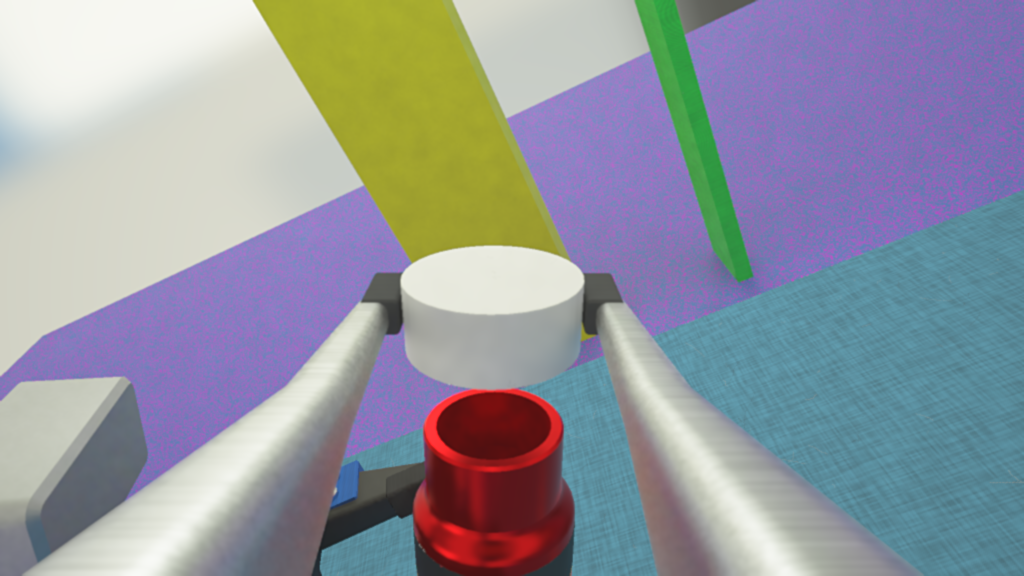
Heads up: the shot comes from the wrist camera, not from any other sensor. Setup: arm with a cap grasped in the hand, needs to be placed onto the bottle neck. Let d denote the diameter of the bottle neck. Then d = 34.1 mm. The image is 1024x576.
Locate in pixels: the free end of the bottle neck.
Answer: (493, 423)

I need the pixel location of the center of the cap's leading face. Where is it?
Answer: (493, 344)

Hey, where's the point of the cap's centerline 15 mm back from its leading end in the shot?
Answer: (492, 283)

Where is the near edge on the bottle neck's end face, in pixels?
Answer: (493, 467)

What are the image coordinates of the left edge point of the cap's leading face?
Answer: (406, 344)

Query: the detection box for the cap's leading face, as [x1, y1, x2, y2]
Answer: [406, 307, 579, 390]

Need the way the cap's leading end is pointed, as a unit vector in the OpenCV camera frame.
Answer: [-0.01, 0.92, 0.39]

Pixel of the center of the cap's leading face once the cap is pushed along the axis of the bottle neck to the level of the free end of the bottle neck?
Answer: (493, 423)

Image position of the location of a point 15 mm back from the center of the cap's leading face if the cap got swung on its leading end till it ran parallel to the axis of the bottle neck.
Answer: (492, 283)

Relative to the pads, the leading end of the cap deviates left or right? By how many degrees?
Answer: 0.0°
